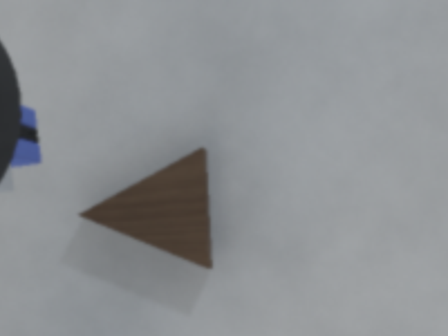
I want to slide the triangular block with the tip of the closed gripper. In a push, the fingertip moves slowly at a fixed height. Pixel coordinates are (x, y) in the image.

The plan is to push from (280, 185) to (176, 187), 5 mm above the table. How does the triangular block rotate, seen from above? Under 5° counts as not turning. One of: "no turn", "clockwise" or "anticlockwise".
anticlockwise
